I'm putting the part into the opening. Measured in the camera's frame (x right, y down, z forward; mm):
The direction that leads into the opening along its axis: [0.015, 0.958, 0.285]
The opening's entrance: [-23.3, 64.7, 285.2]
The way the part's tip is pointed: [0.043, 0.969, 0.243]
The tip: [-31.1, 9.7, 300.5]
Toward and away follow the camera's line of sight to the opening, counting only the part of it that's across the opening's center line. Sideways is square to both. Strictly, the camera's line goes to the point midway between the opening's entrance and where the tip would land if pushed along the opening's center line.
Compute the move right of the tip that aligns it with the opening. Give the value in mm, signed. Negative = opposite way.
4

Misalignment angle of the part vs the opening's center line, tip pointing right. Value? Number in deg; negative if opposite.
1.3

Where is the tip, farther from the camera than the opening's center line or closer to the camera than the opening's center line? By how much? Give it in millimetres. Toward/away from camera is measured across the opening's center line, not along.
31 mm farther

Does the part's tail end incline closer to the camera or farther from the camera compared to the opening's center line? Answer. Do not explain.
Farther
